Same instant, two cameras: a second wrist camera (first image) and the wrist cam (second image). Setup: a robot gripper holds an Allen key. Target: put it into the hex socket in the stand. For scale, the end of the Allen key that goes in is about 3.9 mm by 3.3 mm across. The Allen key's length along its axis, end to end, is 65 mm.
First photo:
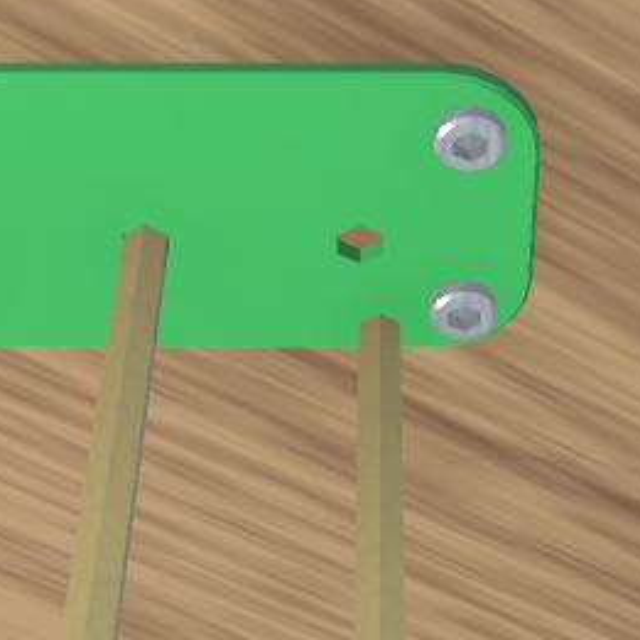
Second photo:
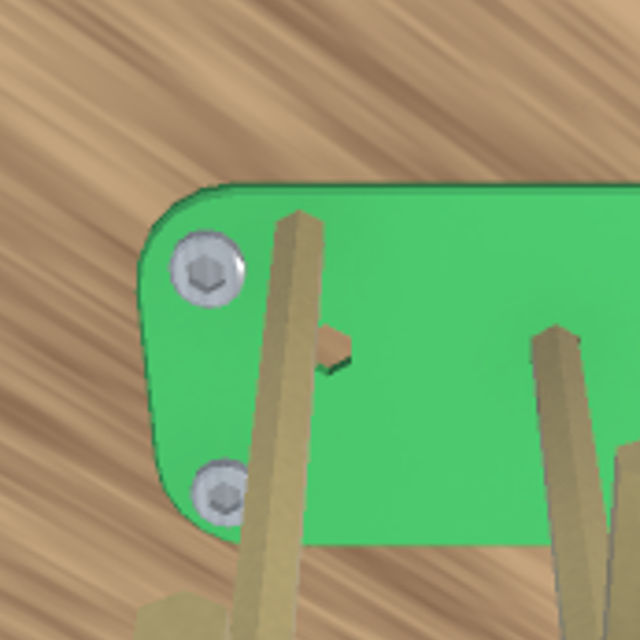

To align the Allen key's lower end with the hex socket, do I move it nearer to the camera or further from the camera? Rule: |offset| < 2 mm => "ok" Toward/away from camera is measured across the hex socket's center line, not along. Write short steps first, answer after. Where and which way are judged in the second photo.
The second photo: tip at (300,232), hex socket at (326,350)
The first photo: tip at (379,330), hex socket at (360,244)
Let g be the gap along the axis, d the offset away from the second photo's camera, and s the offset to the right in the second photo
s ≈ -3.0 mm
In the second photo it looks -7.9 mm out along the axis: 0.42 g + 0.91 d + 0.02 s = -7.9
In the first photo it looks 6.9 mm out along the axis: 0.7 g - 0.71 d - 0.11 s = 6.9
Solving: g = 0.4 mm, d = -8.8 mm
Answer: further
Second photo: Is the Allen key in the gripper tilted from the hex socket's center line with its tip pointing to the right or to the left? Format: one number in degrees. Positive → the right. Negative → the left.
-2
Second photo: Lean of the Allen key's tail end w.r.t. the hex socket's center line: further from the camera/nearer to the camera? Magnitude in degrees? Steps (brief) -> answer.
If it were straight, the Allen key would be seen about 21° from end-on
It's seen about 32° from end-on
Its tail end leans 32 - 21 = 11° further from the camera, so its tip points nearer to the camera
Answer: 11 degrees further
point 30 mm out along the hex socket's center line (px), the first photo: (356,569)
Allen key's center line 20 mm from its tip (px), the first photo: (379,500)
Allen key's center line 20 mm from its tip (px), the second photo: (284,404)
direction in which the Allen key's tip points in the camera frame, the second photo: [0.00, -0.75, 0.66]
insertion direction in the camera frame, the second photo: [0.00, -0.61, 0.79]
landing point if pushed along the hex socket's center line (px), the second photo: (300,229)
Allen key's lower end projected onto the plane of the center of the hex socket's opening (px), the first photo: (379,326)
